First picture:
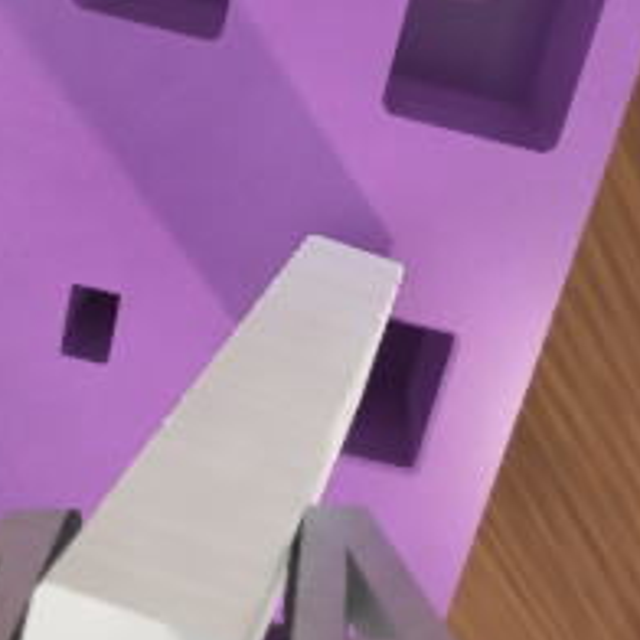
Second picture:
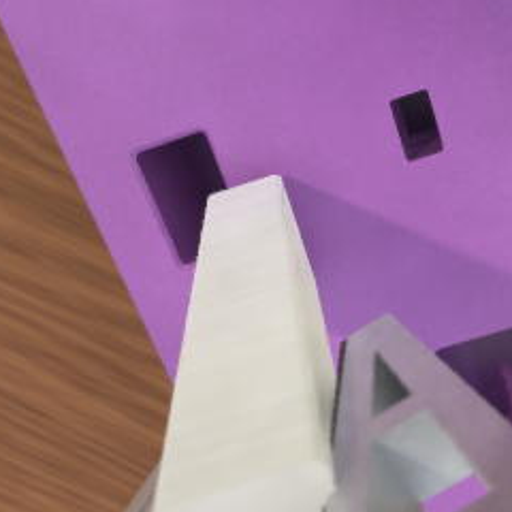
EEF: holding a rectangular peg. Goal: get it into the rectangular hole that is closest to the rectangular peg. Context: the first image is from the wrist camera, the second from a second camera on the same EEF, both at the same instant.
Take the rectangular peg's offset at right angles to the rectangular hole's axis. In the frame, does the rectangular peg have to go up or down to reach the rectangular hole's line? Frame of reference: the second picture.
It has to go up in the frame.

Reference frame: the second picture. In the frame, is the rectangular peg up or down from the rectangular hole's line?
It's down from the line in the frame.

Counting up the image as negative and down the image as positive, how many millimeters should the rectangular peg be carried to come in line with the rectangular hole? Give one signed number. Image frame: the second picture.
-5.3 mm

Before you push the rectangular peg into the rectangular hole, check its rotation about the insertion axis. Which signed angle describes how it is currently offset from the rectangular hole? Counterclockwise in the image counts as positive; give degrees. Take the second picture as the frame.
-3°

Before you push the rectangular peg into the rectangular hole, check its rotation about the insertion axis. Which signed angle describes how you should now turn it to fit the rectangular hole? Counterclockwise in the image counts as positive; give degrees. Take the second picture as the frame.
+3°

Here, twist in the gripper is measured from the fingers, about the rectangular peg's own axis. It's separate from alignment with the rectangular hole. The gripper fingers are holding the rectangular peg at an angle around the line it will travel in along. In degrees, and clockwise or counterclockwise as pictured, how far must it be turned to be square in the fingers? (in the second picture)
19 degrees, counterclockwise

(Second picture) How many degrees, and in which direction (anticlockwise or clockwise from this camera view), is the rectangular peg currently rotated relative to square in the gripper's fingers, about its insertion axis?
19°, clockwise

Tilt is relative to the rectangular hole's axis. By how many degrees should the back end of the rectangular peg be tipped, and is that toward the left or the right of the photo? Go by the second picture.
10°, toward the left.

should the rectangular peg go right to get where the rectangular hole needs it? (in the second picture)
no

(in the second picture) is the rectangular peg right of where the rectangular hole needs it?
yes

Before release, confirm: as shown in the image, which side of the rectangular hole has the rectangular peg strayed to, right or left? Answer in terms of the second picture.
Right
